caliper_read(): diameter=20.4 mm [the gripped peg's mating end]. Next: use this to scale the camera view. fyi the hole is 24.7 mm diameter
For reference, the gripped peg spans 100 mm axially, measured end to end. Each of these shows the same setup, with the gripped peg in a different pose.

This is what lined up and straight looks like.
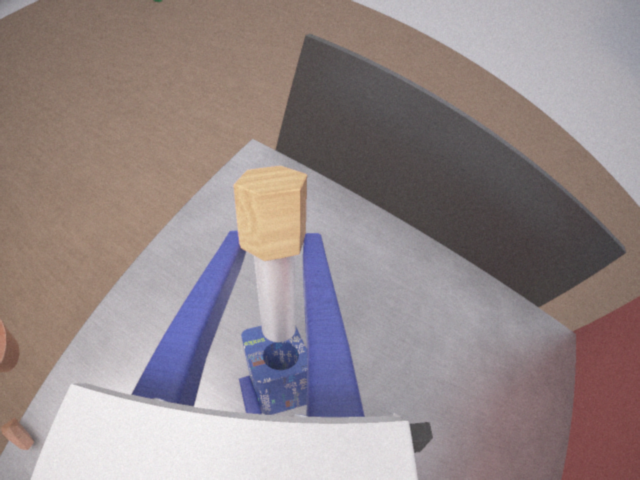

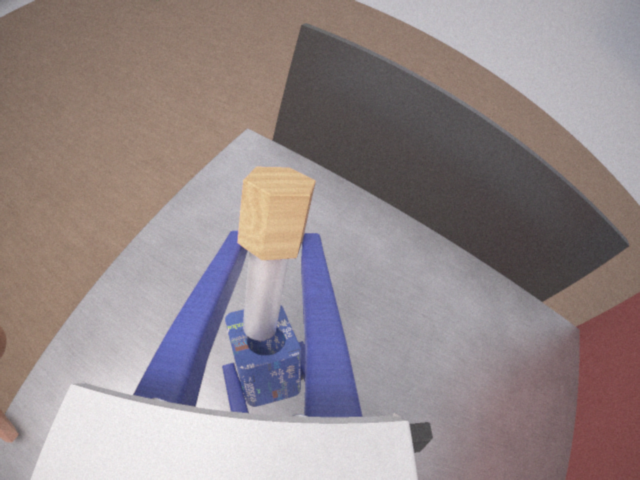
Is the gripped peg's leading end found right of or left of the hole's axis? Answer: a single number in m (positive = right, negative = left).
-0.0034
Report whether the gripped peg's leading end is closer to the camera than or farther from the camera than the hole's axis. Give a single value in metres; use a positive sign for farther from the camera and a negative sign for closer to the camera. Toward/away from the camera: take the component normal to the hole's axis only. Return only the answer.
0.0044
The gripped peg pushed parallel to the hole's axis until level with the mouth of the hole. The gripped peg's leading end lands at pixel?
(260, 335)
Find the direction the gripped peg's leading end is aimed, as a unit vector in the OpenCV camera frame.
[-0.19, 0.81, 0.55]

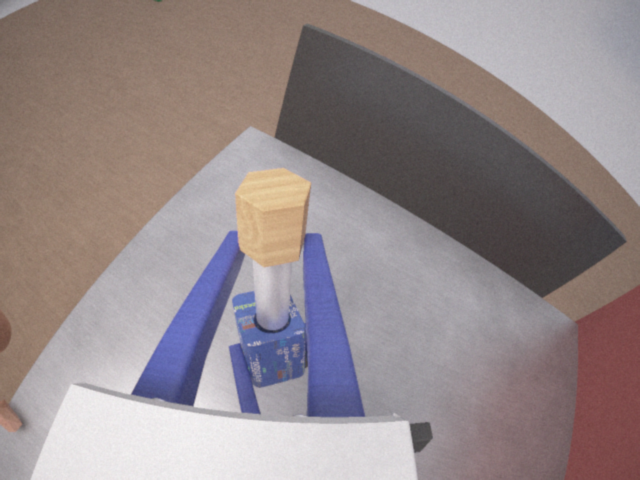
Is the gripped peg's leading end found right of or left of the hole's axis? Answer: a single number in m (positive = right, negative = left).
0.0003
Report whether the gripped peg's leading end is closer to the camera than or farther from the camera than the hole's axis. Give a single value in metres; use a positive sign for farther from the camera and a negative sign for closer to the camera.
-0.0006
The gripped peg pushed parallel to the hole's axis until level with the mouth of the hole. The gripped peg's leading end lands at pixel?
(272, 319)
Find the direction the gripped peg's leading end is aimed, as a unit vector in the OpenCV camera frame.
[-0.10, 0.72, 0.69]

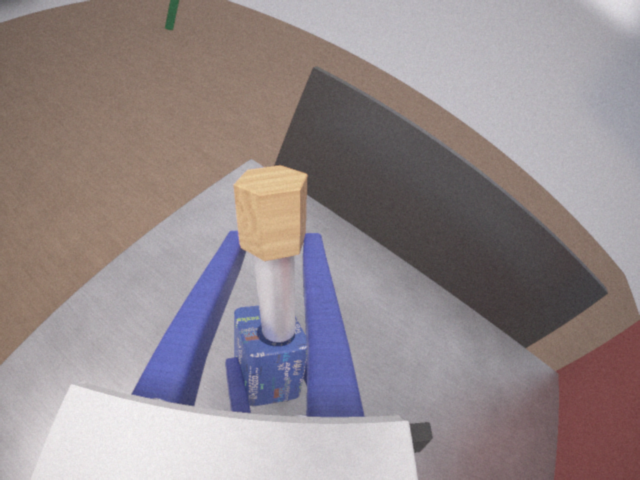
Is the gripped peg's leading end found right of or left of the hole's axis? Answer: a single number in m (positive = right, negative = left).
0.0018
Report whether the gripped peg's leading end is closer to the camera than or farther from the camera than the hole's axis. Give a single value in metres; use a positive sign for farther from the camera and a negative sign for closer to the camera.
-0.0022
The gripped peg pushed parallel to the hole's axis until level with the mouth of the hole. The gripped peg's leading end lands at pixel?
(278, 335)
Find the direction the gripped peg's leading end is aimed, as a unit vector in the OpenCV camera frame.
[-0.03, 0.83, 0.56]

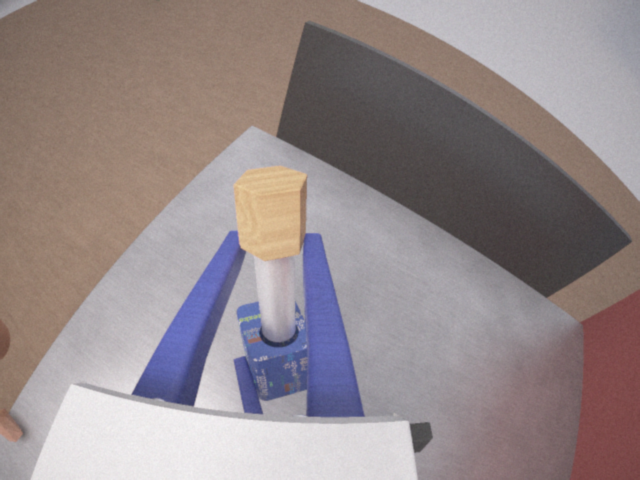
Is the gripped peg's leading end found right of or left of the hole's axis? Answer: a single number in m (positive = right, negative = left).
0.0000
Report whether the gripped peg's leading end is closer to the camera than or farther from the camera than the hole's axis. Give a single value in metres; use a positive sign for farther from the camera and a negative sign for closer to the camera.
0.0005
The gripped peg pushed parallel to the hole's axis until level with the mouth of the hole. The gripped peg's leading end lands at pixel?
(278, 331)
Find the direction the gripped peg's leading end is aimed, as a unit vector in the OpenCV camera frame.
[-0.03, 0.83, 0.56]

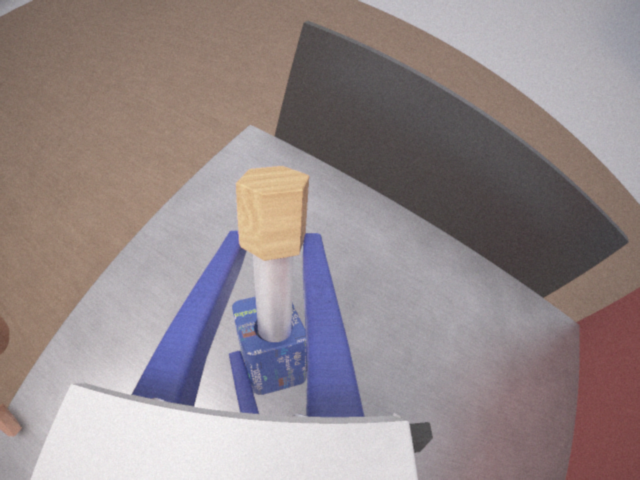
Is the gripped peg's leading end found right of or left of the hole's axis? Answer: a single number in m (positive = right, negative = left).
0.0009
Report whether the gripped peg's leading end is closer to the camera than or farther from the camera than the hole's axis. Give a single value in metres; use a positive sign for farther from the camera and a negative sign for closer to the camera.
-0.0050
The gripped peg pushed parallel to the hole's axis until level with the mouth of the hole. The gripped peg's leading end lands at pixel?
(274, 332)
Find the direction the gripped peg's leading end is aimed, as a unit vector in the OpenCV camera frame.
[-0.07, 0.83, 0.55]

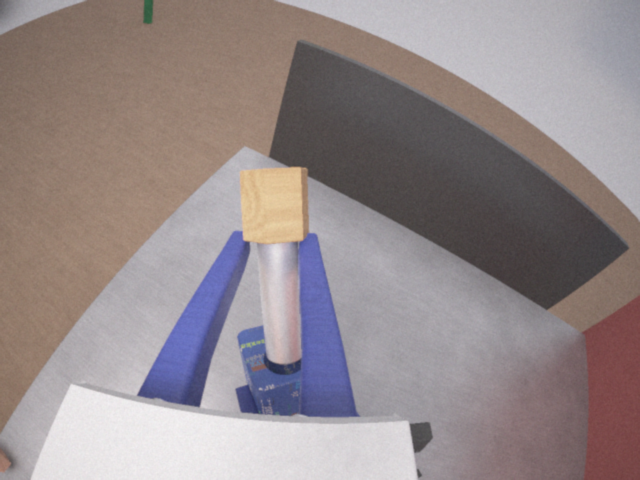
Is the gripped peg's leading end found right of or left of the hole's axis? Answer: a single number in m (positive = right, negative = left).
0.0002
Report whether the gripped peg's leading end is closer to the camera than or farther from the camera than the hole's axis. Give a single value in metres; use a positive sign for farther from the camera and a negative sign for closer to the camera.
-0.0026
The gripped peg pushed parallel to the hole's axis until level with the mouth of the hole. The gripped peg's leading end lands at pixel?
(285, 361)
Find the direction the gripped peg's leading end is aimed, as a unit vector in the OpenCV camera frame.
[0.03, 0.98, 0.20]

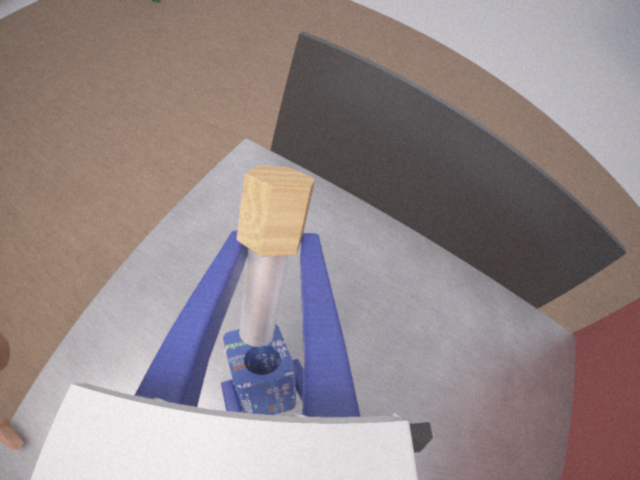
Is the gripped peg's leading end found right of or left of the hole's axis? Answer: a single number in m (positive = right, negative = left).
-0.0017
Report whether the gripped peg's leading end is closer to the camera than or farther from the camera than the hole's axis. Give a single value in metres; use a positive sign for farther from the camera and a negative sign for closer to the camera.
0.0013
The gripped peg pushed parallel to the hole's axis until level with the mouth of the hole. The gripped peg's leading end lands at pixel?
(259, 358)
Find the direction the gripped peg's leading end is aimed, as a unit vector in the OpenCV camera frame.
[-0.21, 0.86, 0.46]
